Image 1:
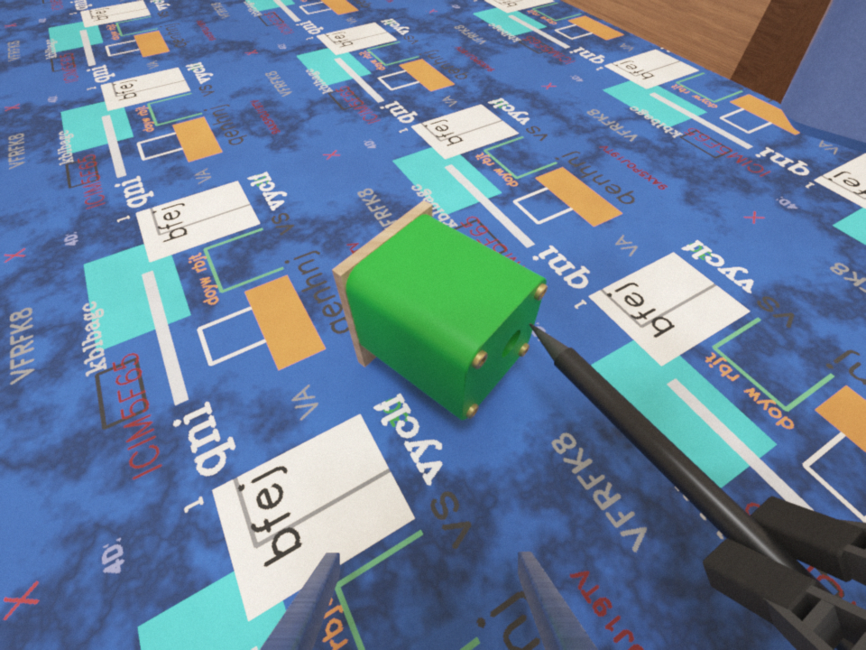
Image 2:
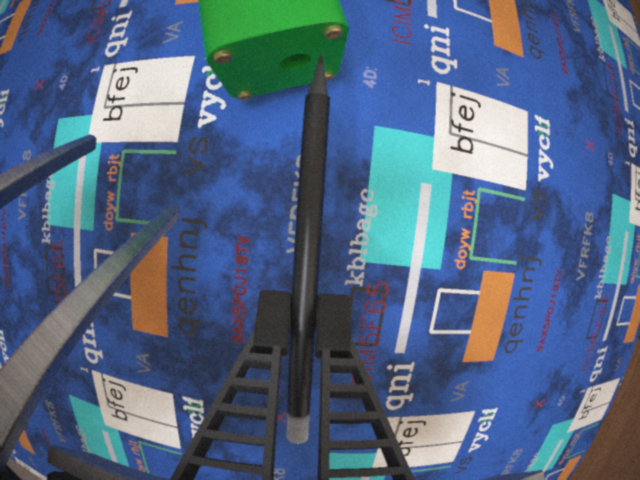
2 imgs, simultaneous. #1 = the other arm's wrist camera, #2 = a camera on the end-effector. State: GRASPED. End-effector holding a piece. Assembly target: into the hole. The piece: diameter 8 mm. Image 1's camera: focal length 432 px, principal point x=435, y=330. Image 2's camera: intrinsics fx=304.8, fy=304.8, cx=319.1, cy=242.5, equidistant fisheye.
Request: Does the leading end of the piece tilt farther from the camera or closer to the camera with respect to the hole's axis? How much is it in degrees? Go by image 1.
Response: Farther, 12°

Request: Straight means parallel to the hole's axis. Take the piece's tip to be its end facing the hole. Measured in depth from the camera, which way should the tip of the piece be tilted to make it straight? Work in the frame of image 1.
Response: Toward the camera

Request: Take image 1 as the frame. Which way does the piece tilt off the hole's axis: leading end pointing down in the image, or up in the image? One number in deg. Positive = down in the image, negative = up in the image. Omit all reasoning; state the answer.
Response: -13

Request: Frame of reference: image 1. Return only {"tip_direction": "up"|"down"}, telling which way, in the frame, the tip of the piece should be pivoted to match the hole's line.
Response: {"tip_direction": "down"}

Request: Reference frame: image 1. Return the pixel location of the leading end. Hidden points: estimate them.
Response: x=530, y=324

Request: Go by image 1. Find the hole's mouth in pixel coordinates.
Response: x=511, y=343

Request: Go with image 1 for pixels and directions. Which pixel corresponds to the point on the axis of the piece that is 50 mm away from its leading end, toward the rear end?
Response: x=647, y=439

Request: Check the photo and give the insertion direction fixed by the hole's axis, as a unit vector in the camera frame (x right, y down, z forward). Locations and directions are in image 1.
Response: [-0.77, -0.51, 0.38]

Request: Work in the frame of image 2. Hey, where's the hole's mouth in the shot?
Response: x=295, y=62

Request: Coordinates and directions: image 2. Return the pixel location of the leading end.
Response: x=320, y=55

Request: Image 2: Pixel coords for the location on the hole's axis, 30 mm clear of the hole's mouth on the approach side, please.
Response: x=315, y=141

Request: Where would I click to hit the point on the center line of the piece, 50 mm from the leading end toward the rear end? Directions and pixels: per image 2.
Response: x=310, y=202

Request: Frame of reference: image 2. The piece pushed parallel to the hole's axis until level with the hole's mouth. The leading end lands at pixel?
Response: x=319, y=52

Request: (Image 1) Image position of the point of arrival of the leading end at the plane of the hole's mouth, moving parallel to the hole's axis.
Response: x=526, y=321

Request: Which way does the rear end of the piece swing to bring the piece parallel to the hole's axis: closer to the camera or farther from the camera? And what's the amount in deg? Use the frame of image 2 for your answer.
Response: Farther, 5°

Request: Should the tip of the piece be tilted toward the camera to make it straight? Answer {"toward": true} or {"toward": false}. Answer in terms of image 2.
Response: {"toward": true}
